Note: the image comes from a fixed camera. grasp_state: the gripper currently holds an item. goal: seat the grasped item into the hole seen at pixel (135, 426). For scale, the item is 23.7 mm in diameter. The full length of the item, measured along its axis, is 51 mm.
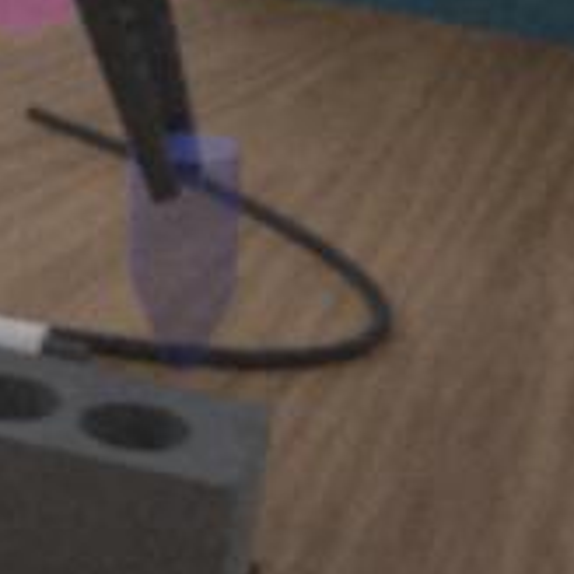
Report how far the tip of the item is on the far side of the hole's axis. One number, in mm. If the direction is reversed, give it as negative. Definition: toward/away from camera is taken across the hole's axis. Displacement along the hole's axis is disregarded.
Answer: +9.8
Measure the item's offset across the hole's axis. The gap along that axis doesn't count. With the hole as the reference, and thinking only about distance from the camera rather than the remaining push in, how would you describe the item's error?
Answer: Further from the camera than the target
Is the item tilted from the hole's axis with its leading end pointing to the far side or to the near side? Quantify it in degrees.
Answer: 0°
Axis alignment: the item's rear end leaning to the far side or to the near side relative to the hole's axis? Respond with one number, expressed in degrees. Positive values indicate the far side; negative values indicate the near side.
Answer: 0
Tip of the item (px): [183, 368]
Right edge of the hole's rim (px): [192, 433]
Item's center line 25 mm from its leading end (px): [184, 262]
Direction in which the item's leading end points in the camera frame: [-0.03, 0.96, 0.27]
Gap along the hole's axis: 11.0 mm
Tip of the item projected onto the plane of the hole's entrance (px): [177, 413]
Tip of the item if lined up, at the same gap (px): [142, 380]
